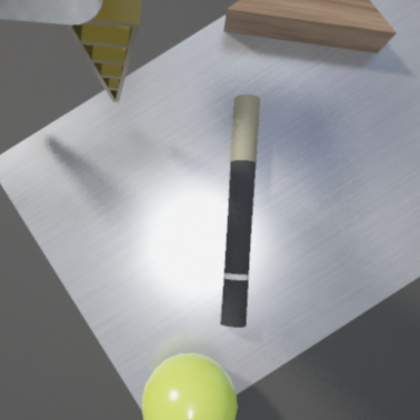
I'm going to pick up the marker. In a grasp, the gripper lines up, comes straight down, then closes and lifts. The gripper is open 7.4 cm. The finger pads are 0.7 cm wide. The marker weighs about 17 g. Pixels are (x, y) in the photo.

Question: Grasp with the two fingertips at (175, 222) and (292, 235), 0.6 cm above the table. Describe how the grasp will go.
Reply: It's held firmly, and lifts cleanly.
